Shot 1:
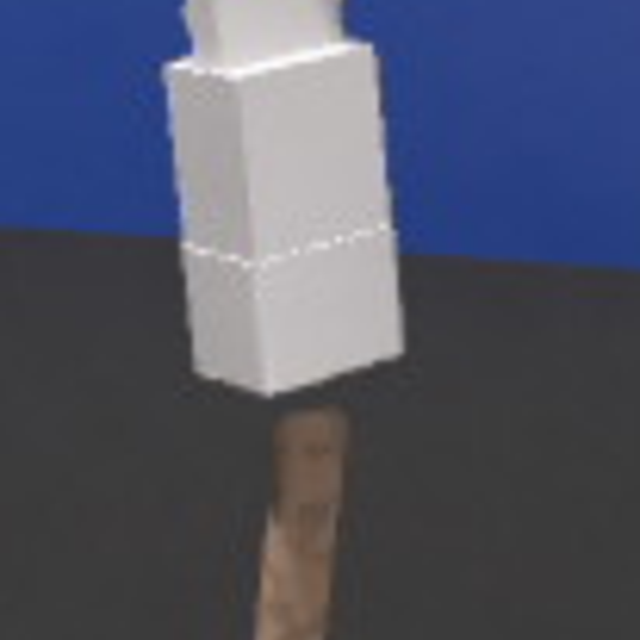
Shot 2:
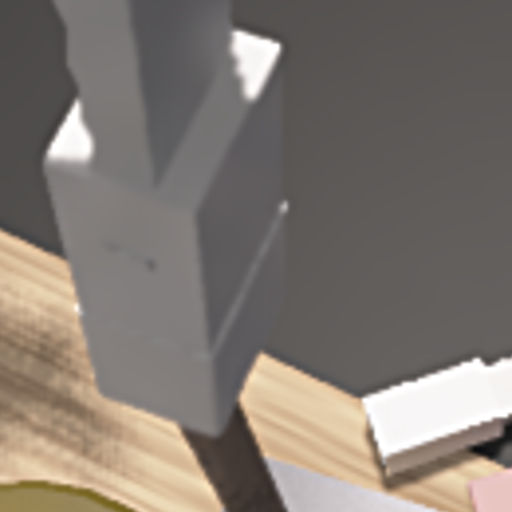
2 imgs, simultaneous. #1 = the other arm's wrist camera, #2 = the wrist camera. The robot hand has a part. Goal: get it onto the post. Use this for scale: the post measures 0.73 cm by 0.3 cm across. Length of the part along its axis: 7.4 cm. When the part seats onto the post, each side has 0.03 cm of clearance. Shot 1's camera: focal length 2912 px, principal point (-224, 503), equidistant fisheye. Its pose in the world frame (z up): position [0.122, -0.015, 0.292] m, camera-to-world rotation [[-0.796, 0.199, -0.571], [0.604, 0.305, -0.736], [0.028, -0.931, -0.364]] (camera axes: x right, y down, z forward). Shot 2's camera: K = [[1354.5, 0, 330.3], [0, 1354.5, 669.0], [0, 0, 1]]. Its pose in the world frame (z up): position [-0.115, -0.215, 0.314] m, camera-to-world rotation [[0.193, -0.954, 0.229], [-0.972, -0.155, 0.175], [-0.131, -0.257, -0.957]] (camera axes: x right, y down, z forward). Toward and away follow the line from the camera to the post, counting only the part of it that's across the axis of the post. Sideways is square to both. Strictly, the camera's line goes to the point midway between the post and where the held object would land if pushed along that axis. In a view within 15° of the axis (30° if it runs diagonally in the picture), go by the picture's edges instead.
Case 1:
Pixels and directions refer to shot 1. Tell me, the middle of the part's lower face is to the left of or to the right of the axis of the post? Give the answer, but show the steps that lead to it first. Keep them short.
Lower end at (299, 363), post at (312, 414)
Gap along the axis ≈ 5.0 mm
Pushed straight on, it lands at (294, 417)
Its miss has a component of 17.1 px left
Scale that way ≈ 11.07 px/mm
Offset = 17.1 / 11.07 = 1.5 mm
So: Left
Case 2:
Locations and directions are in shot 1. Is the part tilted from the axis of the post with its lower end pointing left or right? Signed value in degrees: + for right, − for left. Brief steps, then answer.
Lower end at (299, 363)
30 mm back along its center line: (266, 34)
If it were straight, that would be at (327, 34)
The difference has a component of 61.0 px left
At about 11.54 px/mm, that's 61.0 / 11.54 = 5.3 mm
Its top leans asin(5.3 / 30) = 10° that way, so its lower end points right
So: 10
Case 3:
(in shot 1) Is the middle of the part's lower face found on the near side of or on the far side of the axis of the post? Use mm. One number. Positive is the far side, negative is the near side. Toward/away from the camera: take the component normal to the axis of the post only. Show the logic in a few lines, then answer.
Shot 1: lower end at (299, 363), post at (312, 414)
Shot 2: lower end at (193, 343), post at (198, 391)
Let g be the gap along the axis, d the offset away from shot 1's camera, and s the offset to the right in shot 1
s ≈ -1.5 mm
In shot 1 it looks 4.3 mm out along the axis: 0.95 g + 0.32 d = 4.3
In shot 2 it looks 3.7 mm out along the axis: 0.49 g - 0.87 d - 0.07 s = 3.7
Solving: g = 5.0 mm, d = -1.3 mm
So: -1.3
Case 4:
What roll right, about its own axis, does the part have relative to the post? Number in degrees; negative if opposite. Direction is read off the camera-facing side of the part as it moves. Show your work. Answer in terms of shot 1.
Across its lower end, its midline runs from (229, 385) to (368, 342)
Matched to the post, that would run from (228, 385) to (368, 342)
So it's rolled about 1° right
So: 1
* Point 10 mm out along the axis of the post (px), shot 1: (322, 308)
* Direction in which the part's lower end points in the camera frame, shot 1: [0.14, 0.94, 0.32]
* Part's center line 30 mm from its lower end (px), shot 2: (161, 82)
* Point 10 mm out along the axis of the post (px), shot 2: (171, 335)
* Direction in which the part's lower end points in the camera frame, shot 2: [-0.03, 0.34, 0.94]
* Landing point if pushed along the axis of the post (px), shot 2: (206, 371)
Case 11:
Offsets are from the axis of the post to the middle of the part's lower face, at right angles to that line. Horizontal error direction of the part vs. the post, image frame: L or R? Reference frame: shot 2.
R
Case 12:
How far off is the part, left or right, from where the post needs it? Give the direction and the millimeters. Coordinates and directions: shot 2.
1.4 mm right
